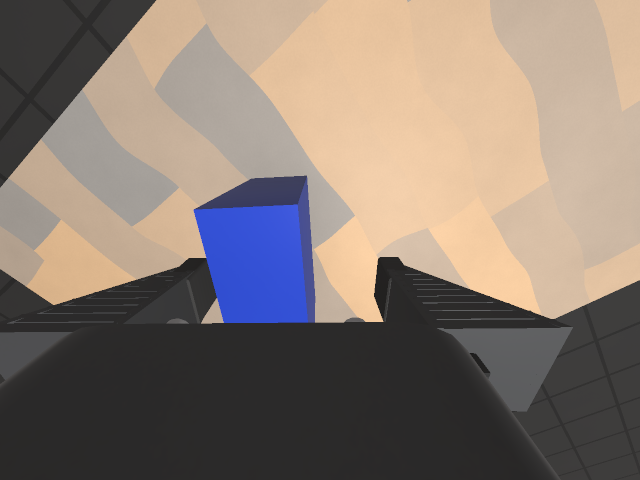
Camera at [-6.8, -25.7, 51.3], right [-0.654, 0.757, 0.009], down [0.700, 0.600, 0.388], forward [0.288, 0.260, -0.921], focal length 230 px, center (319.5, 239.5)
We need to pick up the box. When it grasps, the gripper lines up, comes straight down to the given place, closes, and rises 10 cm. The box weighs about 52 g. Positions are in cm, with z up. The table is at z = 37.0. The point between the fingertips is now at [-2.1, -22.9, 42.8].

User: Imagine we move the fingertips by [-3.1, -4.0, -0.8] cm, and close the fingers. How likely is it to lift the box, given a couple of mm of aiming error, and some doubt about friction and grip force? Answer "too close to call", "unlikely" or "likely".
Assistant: unlikely
